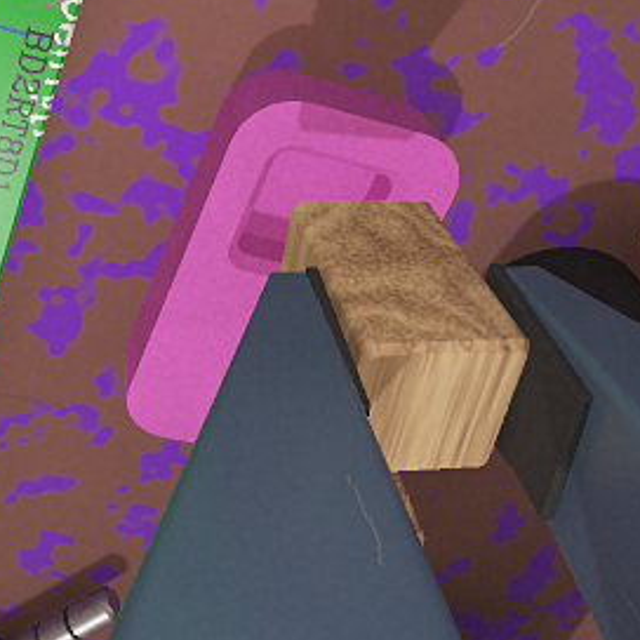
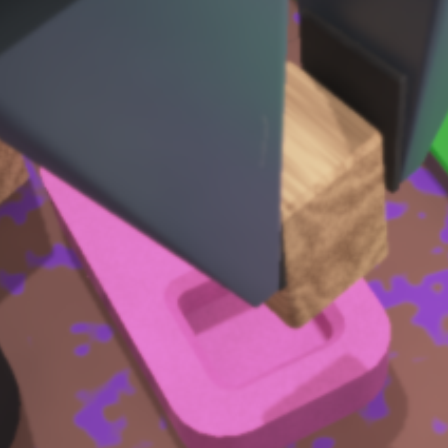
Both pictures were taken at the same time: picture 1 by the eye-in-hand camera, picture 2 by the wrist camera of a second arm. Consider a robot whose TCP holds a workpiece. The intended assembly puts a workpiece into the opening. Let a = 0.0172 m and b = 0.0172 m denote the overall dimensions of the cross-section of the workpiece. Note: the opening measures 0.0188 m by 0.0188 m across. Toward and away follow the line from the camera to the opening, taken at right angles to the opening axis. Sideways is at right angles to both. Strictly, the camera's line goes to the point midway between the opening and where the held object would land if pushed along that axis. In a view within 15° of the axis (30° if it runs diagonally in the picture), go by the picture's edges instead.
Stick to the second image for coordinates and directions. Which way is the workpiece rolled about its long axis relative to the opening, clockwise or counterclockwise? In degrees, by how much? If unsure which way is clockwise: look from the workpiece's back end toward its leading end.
Counterclockwise, 13.0°
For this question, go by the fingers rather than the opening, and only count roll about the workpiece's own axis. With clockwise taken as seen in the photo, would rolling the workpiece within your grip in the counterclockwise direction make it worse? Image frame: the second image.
No
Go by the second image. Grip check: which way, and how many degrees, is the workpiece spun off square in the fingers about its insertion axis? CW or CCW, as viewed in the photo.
CW 3.9°
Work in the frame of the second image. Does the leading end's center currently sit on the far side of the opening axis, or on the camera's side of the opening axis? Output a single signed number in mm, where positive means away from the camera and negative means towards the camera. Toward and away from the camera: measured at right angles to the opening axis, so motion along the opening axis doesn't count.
-5
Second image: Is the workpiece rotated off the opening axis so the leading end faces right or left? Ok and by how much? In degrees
Right, 4.1°
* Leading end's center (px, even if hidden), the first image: x=348, y=256
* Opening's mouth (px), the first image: x=317, y=222
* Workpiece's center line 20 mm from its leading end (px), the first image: x=412, y=377
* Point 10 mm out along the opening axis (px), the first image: x=334, y=263
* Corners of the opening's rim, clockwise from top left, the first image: x=282, y=153, x=401, y=184, x=349, y=285, x=235, y=258
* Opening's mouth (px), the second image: x=253, y=310
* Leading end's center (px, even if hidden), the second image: x=300, y=256
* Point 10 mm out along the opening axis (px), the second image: x=248, y=272
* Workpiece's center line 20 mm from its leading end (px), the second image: x=283, y=162
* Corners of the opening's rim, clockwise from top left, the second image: x=170, y=290, x=278, y=240, x=338, y=329, x=226, y=384
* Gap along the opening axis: 21 mm
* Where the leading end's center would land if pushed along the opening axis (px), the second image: x=305, y=336
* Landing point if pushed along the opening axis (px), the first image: x=309, y=170
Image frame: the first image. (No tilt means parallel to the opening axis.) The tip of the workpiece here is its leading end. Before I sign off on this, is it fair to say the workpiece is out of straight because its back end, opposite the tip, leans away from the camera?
Yes
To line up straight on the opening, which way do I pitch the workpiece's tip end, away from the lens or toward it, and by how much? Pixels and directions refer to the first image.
Away from the lens, 3.1°
